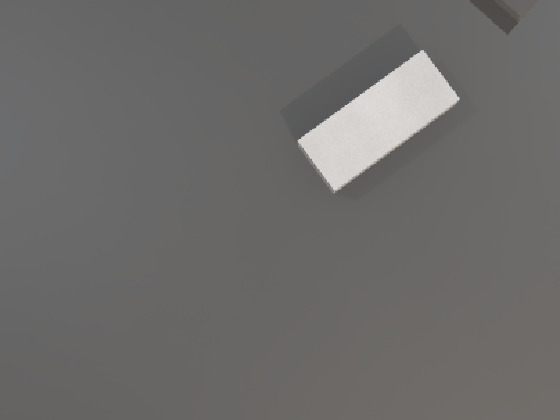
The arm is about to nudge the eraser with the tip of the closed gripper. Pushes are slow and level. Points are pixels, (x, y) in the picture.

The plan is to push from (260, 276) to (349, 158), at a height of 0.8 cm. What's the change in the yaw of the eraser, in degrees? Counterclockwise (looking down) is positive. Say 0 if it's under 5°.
0
